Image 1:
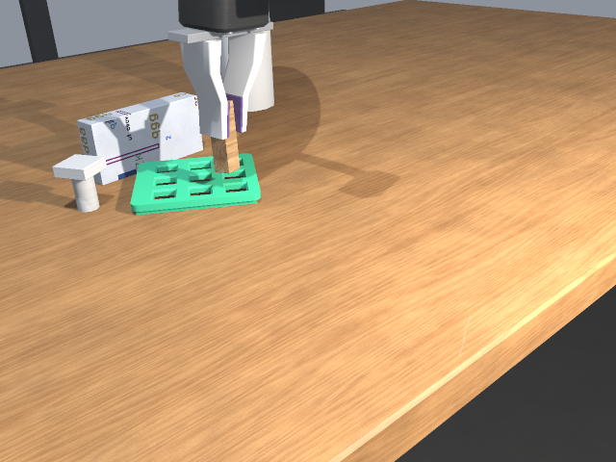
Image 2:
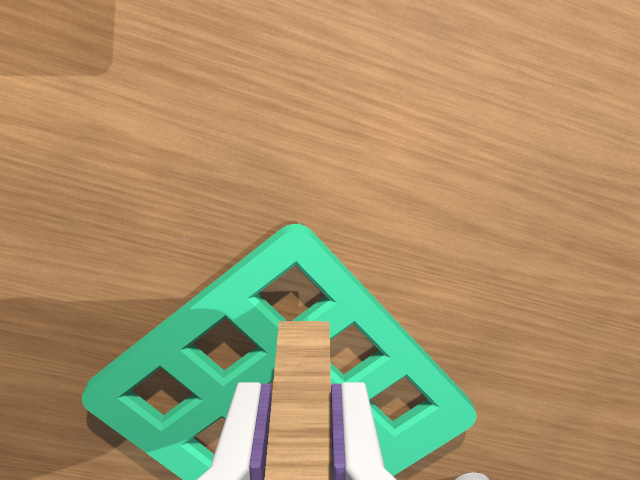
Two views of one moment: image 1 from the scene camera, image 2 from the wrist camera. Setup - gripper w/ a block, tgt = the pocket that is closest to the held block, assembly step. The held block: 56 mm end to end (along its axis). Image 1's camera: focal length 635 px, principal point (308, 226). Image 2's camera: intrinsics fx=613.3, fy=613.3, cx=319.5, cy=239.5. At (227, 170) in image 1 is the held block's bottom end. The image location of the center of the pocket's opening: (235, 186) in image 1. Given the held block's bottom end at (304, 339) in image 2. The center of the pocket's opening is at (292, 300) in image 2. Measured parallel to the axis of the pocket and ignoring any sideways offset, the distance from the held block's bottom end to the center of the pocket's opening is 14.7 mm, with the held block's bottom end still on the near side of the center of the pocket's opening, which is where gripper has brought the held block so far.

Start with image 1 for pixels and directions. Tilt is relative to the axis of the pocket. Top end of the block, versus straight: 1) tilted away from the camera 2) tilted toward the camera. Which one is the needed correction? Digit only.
2
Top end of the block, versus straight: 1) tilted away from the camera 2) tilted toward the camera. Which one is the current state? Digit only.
1
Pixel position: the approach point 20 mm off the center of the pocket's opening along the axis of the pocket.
(233, 164)
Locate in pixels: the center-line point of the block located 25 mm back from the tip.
(224, 140)
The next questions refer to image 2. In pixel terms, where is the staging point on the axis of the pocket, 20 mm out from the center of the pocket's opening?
(294, 338)
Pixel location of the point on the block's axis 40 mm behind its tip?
(300, 448)
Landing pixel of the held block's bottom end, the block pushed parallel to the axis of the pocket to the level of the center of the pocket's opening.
(302, 312)
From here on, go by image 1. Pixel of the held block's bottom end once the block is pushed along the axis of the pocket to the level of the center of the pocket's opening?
(229, 187)
